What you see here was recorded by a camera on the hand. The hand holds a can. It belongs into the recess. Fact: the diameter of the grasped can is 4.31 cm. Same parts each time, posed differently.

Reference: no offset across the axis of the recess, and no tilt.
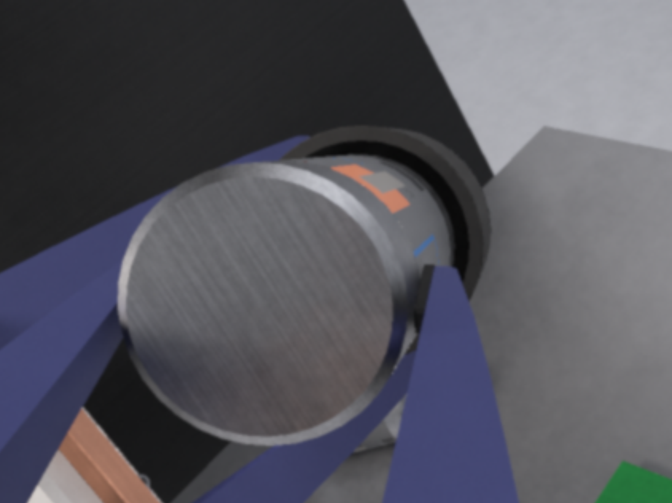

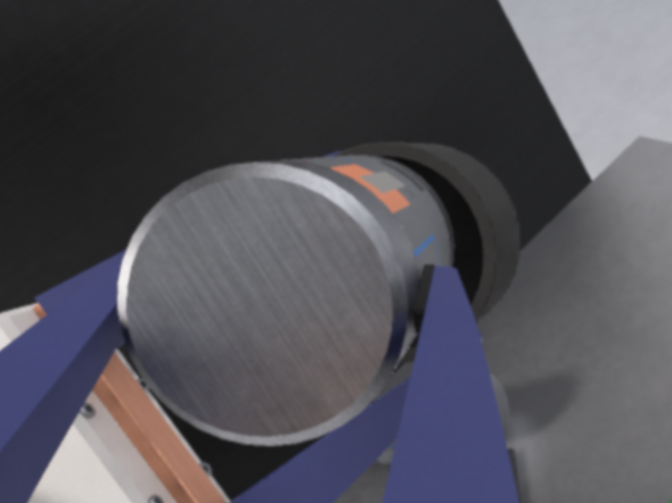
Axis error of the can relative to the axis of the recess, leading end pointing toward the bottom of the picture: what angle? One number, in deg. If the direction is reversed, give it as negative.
-3

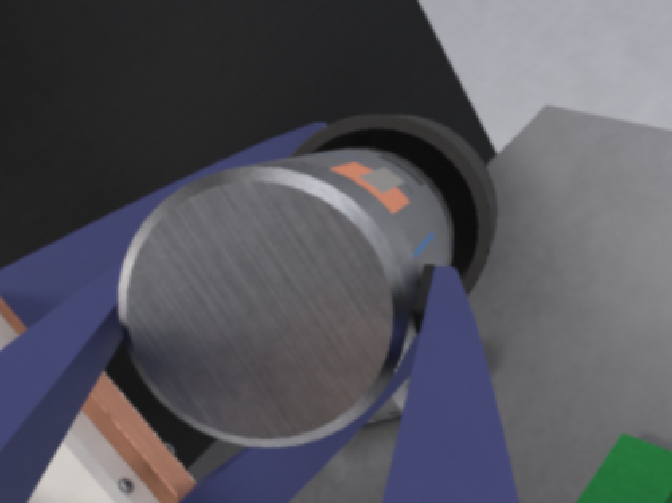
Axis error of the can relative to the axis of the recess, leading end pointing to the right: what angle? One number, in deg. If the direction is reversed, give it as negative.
0
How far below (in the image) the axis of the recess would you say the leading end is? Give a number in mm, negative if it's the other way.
+0.9

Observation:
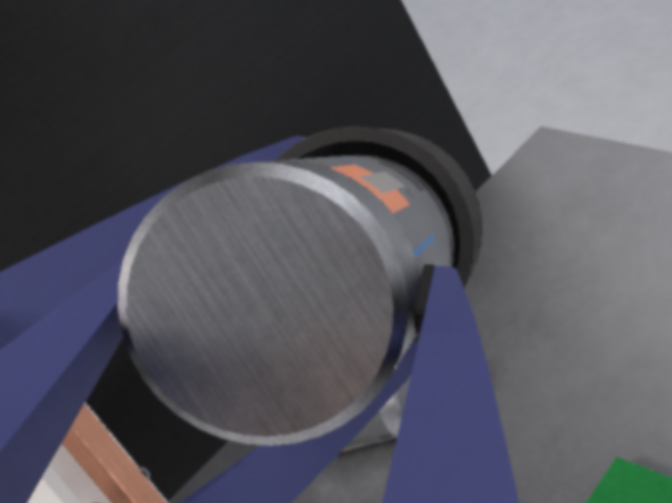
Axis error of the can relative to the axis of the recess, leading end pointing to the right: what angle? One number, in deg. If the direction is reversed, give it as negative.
0
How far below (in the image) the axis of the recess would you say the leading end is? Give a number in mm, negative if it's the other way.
0.0

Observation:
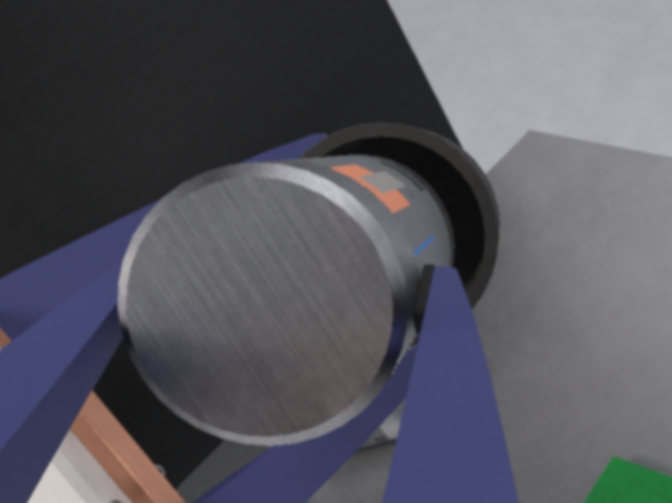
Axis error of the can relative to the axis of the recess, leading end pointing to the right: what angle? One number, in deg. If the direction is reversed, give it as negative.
+2
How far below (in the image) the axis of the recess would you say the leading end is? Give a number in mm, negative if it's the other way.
+1.0

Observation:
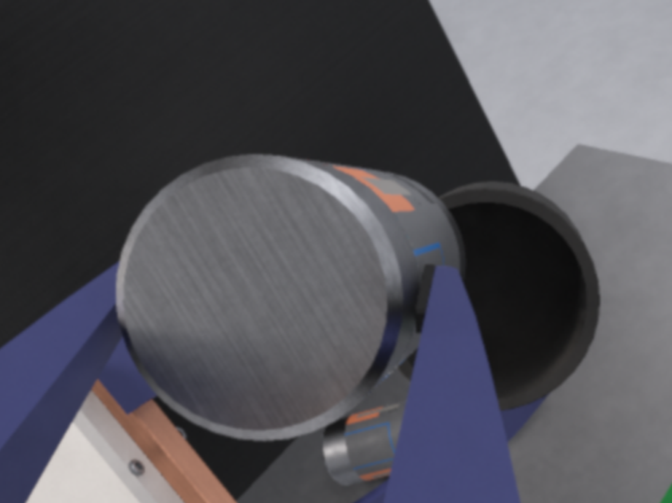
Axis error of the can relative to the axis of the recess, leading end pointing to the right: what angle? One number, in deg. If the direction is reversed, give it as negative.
+2
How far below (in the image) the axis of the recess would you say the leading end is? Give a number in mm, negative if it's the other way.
-11.1

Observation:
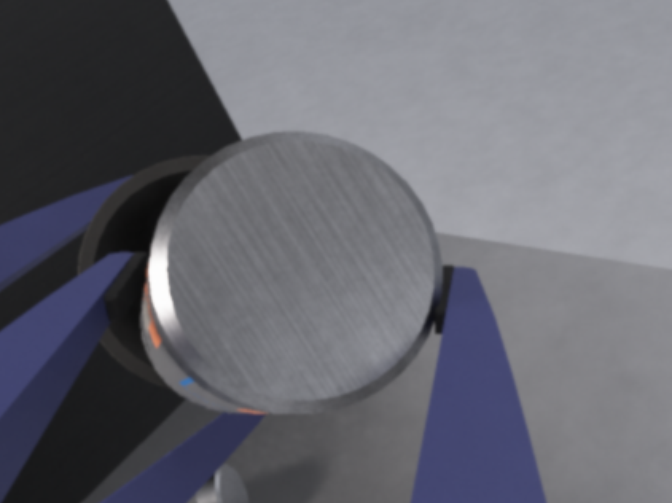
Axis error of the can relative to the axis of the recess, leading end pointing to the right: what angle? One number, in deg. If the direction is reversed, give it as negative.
-12
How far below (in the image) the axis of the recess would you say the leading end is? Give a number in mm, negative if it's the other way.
+10.4

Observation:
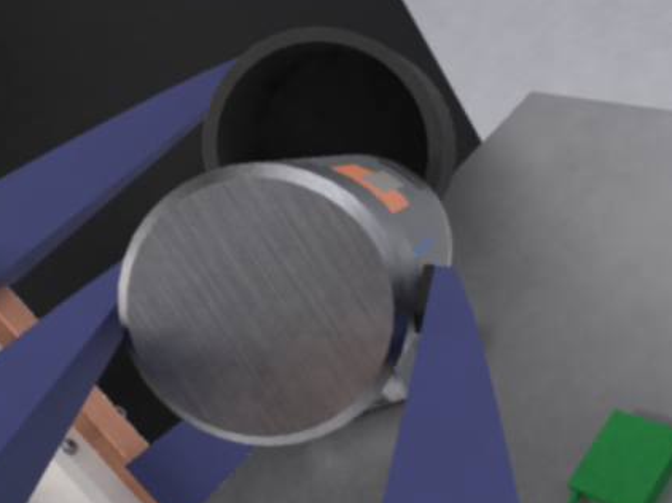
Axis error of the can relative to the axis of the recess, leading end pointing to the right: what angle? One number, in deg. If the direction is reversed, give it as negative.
0
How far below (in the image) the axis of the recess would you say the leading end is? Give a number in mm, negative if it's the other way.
+22.8
